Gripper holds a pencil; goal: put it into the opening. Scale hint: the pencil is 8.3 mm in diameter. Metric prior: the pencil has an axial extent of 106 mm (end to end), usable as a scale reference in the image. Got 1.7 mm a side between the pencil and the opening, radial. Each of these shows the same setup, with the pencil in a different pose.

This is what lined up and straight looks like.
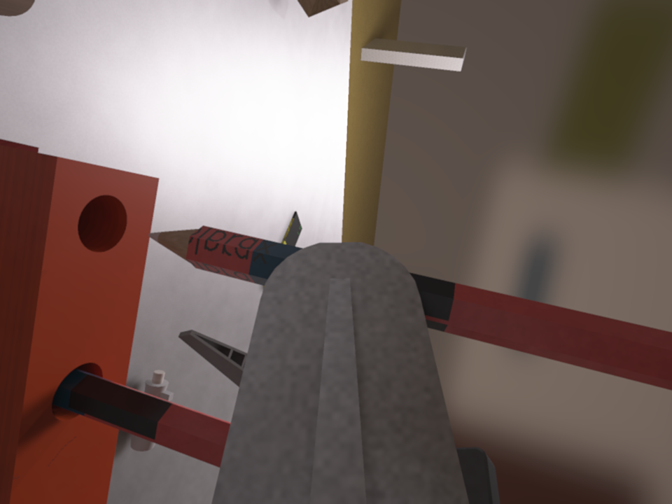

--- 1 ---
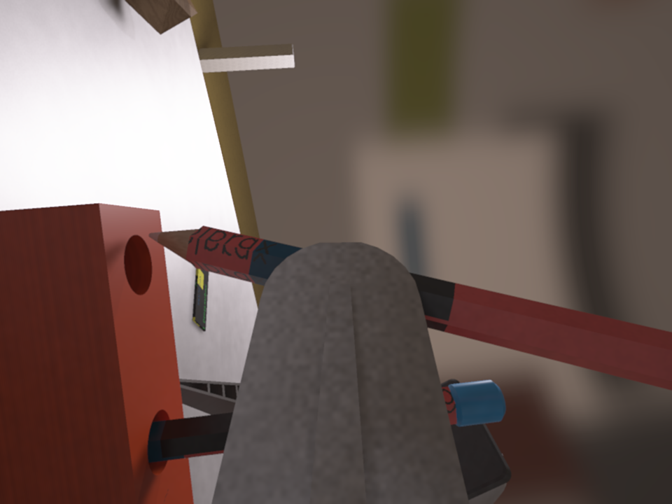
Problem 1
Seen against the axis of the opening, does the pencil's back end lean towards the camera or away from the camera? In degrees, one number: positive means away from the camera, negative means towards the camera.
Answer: -18
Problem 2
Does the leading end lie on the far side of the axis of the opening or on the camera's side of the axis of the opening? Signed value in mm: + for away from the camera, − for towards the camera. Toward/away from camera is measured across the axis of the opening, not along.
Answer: +0.4
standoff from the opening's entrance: 2.5 mm

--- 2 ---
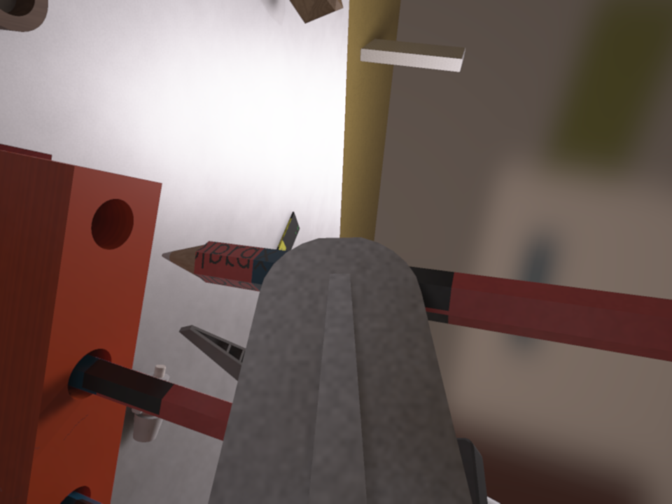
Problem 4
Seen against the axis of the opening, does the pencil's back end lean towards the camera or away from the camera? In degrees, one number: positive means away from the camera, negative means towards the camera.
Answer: -7
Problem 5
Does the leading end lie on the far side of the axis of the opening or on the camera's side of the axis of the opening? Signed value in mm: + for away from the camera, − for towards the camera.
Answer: -3.6
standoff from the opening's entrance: 17.1 mm

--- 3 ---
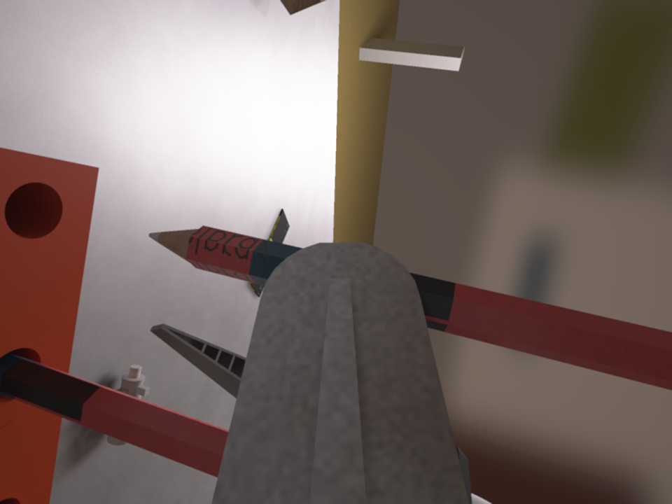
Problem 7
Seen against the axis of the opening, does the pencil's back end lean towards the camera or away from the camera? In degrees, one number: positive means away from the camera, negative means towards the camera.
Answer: 0
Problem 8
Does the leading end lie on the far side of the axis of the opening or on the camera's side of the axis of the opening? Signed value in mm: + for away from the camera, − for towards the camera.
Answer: +1.8
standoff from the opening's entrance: 26.1 mm

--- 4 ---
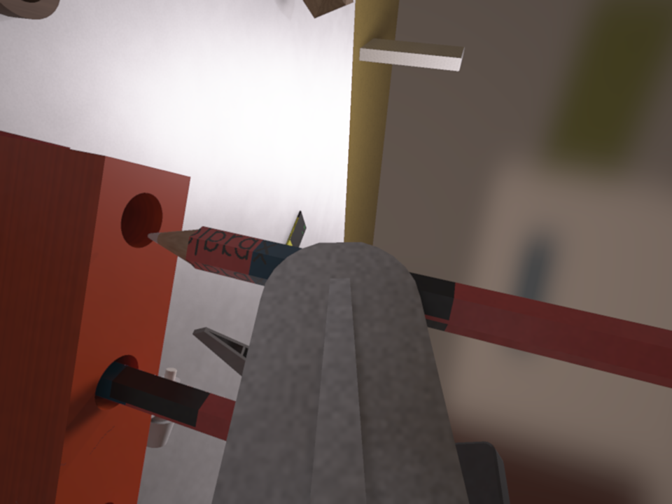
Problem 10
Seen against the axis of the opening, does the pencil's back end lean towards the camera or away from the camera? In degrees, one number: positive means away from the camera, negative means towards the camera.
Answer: 0
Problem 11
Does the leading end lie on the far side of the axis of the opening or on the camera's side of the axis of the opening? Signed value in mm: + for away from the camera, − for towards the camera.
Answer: -4.3
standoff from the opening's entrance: 5.8 mm

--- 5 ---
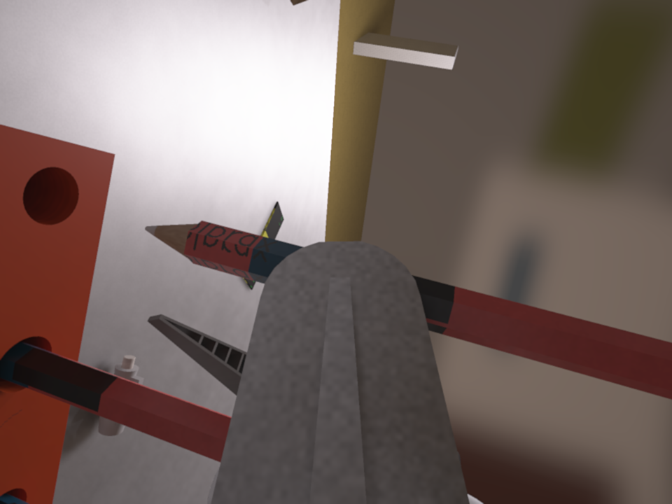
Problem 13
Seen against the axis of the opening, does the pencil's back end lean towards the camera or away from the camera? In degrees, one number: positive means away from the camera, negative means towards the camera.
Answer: 0
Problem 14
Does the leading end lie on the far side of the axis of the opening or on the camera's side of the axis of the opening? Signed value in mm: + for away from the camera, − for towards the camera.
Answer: +0.8
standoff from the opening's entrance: 21.6 mm
